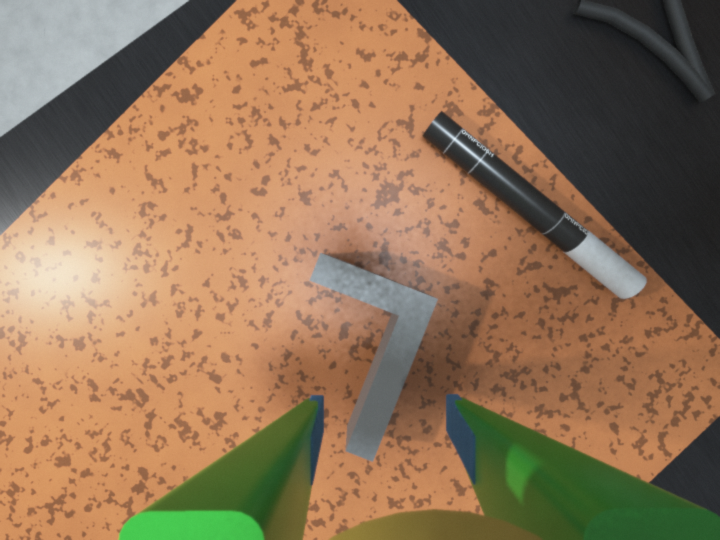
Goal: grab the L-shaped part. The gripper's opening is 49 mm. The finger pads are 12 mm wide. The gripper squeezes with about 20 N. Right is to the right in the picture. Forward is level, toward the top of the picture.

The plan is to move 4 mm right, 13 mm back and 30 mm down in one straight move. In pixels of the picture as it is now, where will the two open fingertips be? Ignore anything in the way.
(339, 413) and (440, 413)

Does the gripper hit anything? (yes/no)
no

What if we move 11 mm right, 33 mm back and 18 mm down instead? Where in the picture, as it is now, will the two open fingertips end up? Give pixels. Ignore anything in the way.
(351, 469) and (459, 468)

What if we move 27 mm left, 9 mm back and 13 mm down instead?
(266, 421) and (377, 420)

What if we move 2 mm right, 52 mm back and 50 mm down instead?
(336, 471) and (427, 470)

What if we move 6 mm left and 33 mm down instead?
(318, 385) and (418, 385)

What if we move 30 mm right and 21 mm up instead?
(403, 438) and (545, 438)

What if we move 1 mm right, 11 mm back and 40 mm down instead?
(334, 403) and (429, 402)

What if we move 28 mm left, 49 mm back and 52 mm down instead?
(281, 462) and (371, 462)
